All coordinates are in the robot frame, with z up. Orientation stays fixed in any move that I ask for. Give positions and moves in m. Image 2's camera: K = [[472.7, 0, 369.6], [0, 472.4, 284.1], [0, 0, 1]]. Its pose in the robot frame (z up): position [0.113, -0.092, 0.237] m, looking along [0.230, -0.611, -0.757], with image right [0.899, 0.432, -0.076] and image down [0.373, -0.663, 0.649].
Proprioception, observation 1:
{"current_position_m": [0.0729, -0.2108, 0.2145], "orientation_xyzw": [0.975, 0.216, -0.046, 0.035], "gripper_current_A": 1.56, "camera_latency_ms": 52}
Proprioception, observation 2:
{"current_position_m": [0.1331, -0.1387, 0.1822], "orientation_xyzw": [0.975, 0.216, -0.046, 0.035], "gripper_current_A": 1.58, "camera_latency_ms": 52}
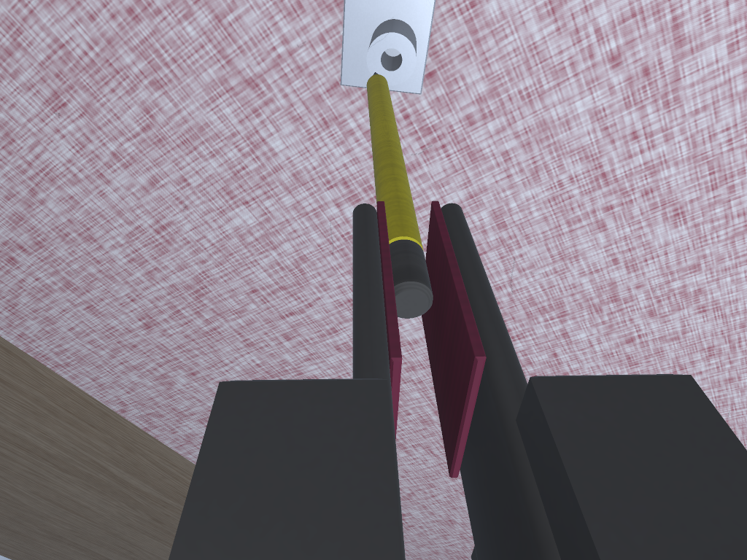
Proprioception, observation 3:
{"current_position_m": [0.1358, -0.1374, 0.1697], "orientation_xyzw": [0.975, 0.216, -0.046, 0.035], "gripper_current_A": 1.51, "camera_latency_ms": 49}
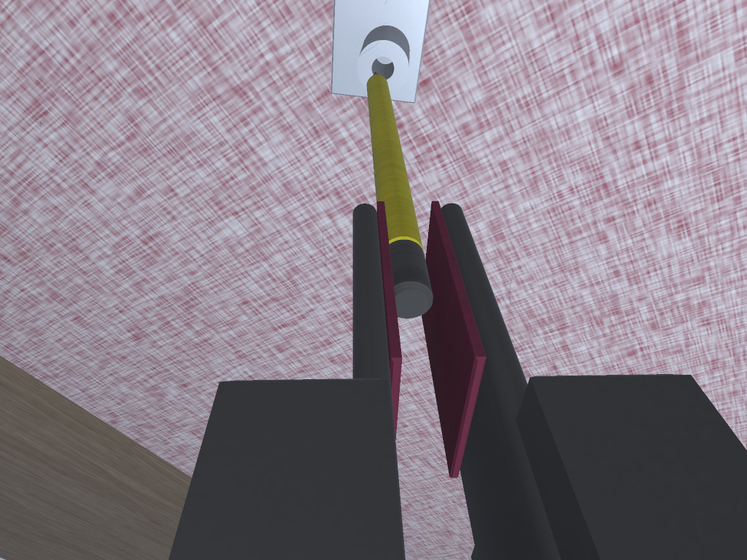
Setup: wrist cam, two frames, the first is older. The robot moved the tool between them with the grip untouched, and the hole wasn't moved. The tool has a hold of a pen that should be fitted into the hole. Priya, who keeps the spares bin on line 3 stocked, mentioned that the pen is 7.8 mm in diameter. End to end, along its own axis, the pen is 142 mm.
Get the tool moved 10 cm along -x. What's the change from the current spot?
[-0.1000, 0.0000, 0.0000]

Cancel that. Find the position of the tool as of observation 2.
[0.1331, -0.1387, 0.1822]

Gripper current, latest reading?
1.51 A
